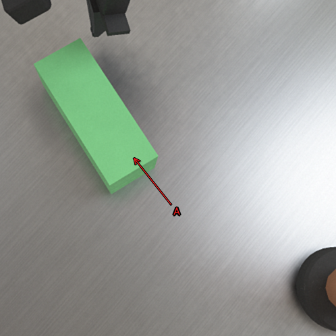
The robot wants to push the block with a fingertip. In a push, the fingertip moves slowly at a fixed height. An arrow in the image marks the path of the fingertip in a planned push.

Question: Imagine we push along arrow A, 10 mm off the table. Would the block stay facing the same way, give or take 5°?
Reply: Yes.
